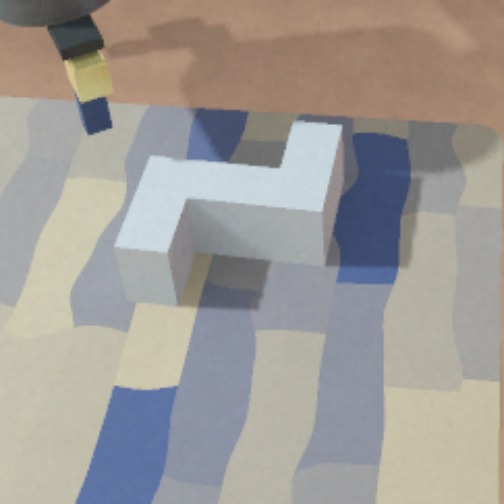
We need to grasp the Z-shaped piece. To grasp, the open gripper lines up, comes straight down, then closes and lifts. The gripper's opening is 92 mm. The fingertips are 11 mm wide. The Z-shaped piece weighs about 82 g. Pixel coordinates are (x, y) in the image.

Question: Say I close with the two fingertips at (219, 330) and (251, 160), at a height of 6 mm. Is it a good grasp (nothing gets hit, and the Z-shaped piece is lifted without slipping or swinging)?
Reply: Yes
